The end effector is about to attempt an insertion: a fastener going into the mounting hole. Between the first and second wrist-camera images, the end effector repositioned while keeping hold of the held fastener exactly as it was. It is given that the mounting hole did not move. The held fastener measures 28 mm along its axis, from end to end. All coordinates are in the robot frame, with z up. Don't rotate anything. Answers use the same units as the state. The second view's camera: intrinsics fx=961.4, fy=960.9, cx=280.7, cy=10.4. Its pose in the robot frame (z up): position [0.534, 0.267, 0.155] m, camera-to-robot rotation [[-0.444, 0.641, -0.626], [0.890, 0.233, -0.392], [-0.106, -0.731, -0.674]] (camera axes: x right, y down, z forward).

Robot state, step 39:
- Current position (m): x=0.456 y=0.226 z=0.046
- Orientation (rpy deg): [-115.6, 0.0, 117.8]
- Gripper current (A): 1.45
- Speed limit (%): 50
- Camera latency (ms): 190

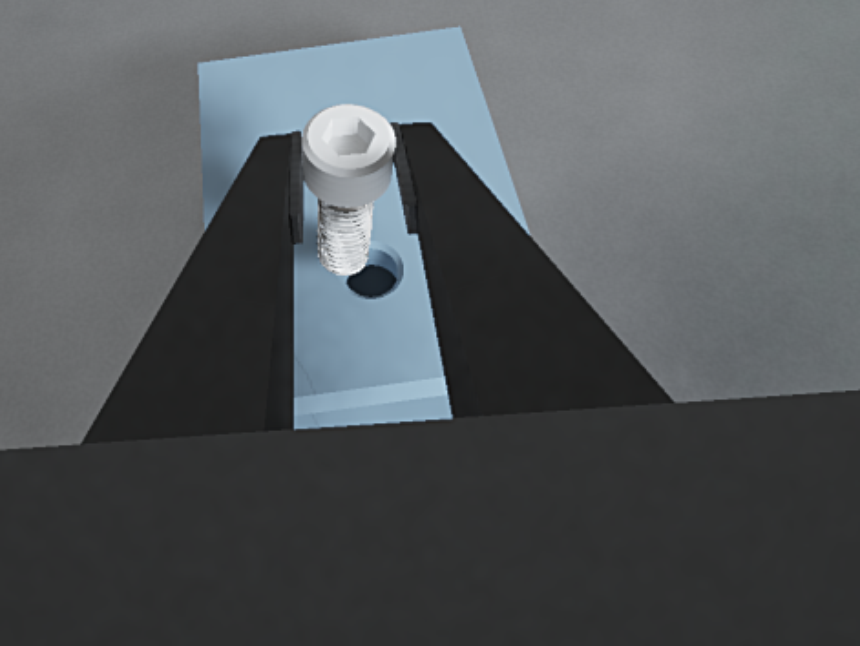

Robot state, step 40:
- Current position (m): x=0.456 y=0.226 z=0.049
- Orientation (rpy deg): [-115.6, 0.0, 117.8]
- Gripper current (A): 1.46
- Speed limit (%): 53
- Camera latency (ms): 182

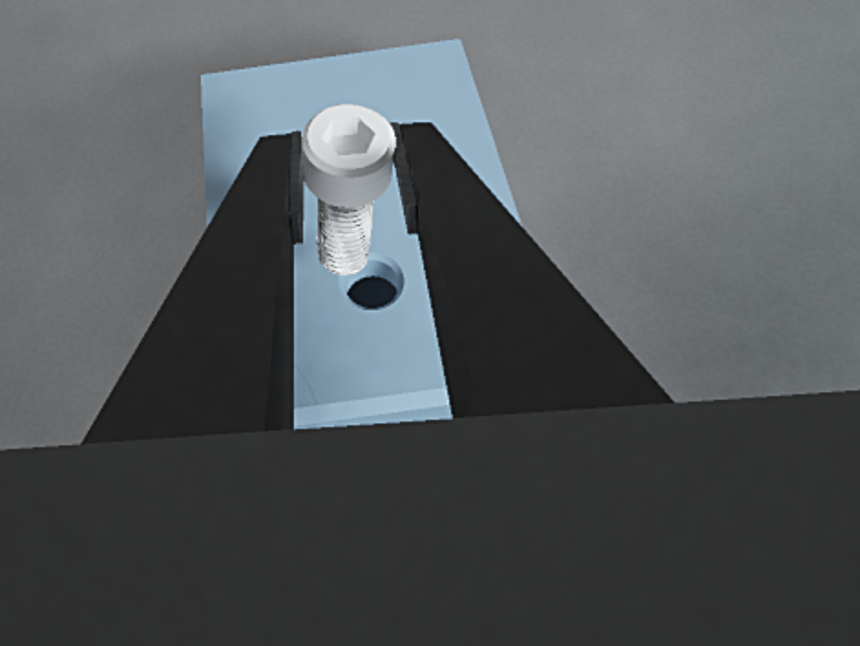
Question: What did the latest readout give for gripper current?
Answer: 1.46 A
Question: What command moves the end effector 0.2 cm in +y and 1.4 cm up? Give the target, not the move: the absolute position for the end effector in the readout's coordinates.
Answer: x=0.456 y=0.228 z=0.063
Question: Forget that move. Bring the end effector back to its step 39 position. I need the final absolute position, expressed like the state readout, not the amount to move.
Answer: x=0.456 y=0.226 z=0.046
